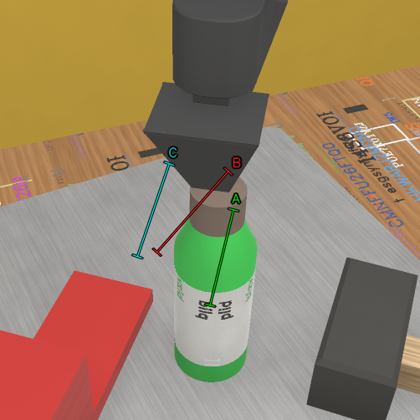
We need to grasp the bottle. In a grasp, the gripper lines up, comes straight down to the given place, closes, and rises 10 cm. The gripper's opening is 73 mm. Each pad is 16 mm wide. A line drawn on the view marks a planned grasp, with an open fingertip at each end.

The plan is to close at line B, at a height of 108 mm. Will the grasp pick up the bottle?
Yes
